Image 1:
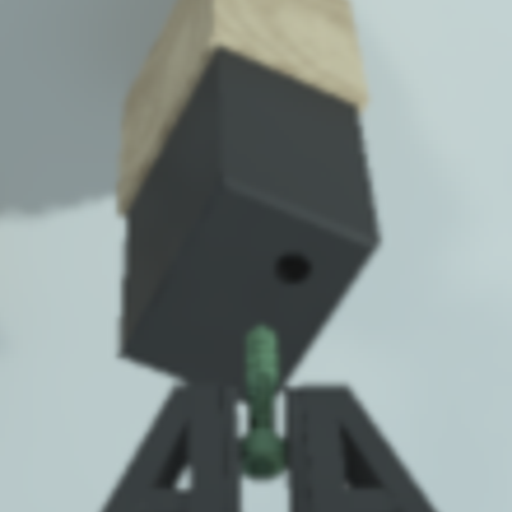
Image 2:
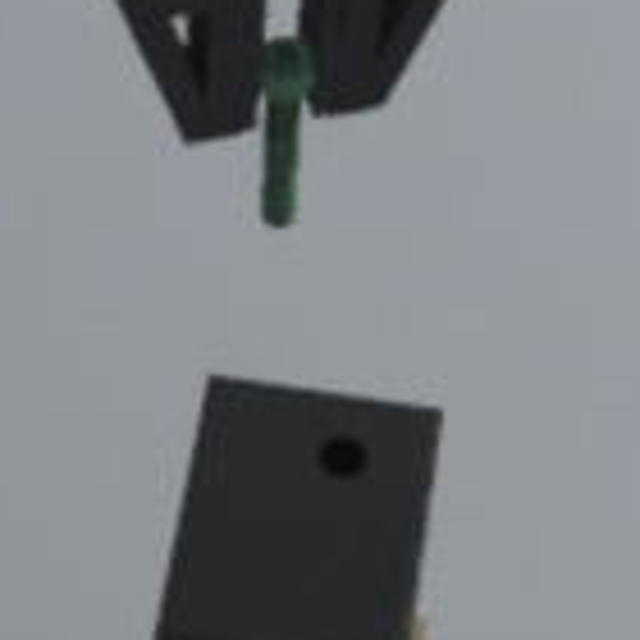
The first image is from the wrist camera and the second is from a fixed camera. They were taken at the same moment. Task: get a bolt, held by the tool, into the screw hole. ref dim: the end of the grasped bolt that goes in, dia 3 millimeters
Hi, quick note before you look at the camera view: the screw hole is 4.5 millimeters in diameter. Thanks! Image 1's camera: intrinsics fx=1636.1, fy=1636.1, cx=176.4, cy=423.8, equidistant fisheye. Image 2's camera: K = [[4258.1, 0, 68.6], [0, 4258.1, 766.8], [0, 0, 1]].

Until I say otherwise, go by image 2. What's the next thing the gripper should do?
Shift the bolt 7.3 mm right and 5.8 mm closer to the camera. Then push it straight in.
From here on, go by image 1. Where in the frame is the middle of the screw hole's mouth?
[292, 268]
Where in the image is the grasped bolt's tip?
[261, 338]
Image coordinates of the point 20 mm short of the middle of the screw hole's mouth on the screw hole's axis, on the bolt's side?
[301, 373]
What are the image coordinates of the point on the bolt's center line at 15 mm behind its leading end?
[261, 433]
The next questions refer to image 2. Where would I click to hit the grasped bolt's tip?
[278, 215]
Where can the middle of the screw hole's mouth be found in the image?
[342, 457]
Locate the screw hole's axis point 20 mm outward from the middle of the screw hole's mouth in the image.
[358, 312]
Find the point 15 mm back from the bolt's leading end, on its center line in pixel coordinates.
[283, 96]
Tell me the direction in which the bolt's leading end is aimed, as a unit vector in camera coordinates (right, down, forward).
[0.02, 0.53, 0.85]
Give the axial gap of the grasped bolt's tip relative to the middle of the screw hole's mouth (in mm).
24.6 mm
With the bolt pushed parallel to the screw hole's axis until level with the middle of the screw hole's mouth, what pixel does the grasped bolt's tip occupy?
[263, 397]
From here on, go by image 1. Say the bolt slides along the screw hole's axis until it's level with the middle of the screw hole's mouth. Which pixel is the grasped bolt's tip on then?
[254, 211]
